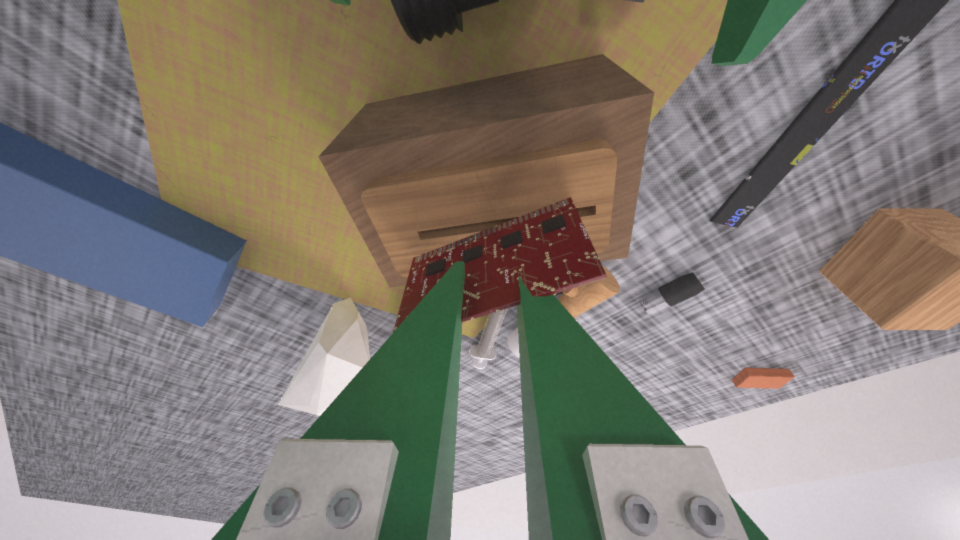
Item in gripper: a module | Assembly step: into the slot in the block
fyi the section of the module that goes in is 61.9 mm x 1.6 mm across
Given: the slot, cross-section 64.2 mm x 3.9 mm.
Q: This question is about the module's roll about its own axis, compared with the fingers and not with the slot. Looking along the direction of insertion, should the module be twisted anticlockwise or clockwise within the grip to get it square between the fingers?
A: clockwise

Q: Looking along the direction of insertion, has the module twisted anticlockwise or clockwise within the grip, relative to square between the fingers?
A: anticlockwise

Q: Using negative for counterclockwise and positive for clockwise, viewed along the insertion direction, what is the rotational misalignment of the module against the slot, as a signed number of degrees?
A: -14°

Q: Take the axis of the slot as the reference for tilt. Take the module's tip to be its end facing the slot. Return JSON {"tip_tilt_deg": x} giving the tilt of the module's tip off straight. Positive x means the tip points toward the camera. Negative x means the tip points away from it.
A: {"tip_tilt_deg": -3}

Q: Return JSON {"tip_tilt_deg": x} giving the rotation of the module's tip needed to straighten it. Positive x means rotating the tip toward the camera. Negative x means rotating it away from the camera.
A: {"tip_tilt_deg": 3}

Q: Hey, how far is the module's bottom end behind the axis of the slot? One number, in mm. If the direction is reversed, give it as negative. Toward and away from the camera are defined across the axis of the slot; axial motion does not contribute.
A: 2

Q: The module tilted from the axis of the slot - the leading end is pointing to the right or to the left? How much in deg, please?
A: Left, 1°
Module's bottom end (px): (487, 230)
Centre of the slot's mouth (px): (504, 223)
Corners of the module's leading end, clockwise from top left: (415, 256), (567, 197), (568, 201), (417, 259)
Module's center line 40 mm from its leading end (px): (489, 311)
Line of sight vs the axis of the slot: 35°
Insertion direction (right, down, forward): [0.02, -0.69, 0.73]
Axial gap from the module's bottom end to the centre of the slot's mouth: 1 mm
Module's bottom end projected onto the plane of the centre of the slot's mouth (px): (487, 228)
